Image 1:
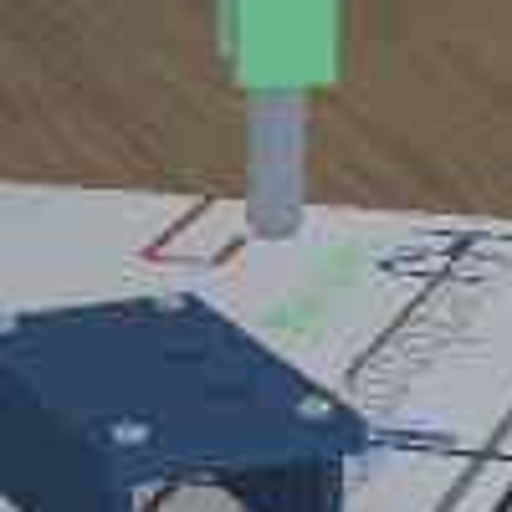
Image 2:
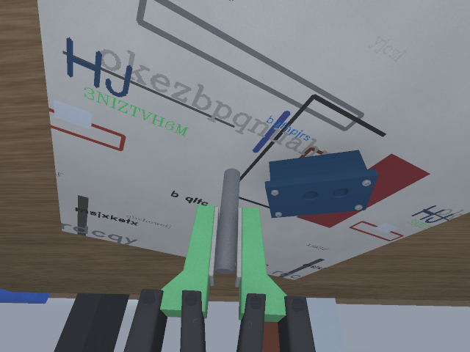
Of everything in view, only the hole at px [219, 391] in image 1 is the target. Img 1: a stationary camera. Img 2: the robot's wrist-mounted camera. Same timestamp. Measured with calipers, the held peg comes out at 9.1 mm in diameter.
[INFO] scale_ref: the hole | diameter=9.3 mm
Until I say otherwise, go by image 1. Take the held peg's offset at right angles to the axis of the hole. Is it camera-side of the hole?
No.
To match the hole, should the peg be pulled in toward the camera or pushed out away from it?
Pulled in
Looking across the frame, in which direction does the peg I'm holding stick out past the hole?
To the right.
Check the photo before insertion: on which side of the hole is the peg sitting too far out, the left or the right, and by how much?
The right, 8.4 mm
